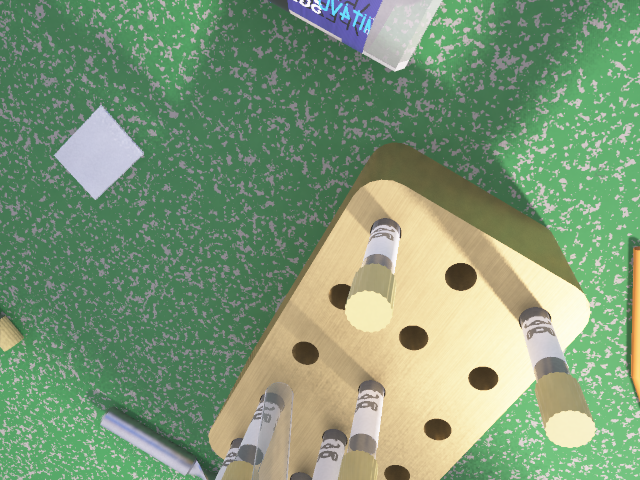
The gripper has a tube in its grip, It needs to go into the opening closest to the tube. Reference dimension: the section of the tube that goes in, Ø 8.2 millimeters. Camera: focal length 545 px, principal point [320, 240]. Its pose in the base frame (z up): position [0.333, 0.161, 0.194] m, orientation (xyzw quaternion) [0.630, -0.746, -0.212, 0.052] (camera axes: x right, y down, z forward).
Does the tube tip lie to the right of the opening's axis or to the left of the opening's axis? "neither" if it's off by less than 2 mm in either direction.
Left

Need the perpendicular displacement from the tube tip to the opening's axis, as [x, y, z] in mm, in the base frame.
[-3.3, -1.5, 0.0]

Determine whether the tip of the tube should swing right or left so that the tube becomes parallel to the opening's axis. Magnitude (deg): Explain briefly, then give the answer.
Tip at [279, 393]
30 mm back along its center line: [270, 469]
If it were straight, that would be at [246, 473]
The difference has a component of 20.7 px right
At about 4.26 px/mm, that's 20.7 / 4.26 = 4.9 mm
Its back end leans asin(4.9 / 30) = 9° that way, so its tip points left
So: Right, 9°

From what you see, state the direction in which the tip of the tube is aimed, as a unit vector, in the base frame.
[-0.03, 0.20, -0.98]

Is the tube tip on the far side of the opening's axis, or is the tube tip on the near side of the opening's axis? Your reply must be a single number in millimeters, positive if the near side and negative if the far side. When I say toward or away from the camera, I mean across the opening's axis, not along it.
+2.0

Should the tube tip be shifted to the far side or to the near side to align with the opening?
Far side

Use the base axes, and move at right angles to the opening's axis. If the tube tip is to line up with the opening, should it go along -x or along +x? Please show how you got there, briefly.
Move right ≈ 3.0 mm, along [-0.51, -0.86, 0.00]
Move to the far side ≈ 2.0 mm, along [-0.86, 0.51, 0.00]
x: 3.0 × -0.51 + 2.0 × -0.86 = -3.2 mm
So: -x

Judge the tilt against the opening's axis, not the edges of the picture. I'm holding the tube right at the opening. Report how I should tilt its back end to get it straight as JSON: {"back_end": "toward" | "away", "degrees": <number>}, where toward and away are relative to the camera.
{"back_end": "away", "degrees": 7}

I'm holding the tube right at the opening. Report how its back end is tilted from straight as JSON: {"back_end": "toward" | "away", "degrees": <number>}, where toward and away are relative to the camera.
{"back_end": "toward", "degrees": 7}
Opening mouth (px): [305, 353]
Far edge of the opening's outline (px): [301, 363]
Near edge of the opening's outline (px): [309, 342]
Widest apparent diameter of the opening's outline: 28 px
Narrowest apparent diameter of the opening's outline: 23 px
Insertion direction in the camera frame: [0.19, -0.38, 0.90]
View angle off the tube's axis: 35°
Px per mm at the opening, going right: 3.1
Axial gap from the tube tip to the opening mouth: 24.7 mm
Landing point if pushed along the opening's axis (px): [298, 345]
